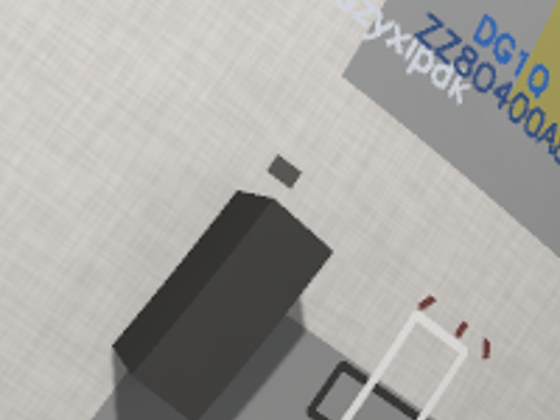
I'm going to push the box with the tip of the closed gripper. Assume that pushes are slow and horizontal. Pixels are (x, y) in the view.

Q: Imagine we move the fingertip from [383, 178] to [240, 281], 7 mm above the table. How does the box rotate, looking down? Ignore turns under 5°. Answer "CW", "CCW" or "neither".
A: neither
